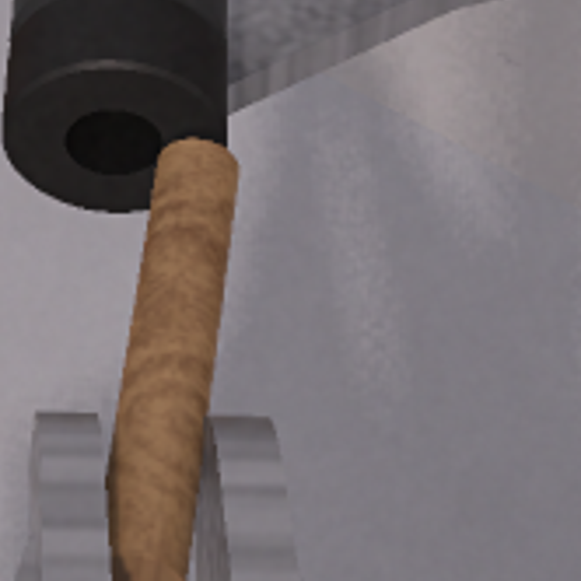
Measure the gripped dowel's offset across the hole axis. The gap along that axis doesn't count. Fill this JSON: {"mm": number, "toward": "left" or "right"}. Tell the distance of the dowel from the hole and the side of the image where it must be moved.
{"mm": 5.9, "toward": "left"}

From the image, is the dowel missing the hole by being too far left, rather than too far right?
No

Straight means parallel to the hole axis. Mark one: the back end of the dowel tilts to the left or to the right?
left

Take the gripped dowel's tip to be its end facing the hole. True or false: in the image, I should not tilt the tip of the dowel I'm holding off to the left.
False

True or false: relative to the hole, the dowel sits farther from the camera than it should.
False

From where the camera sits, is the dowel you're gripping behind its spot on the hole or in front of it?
In front
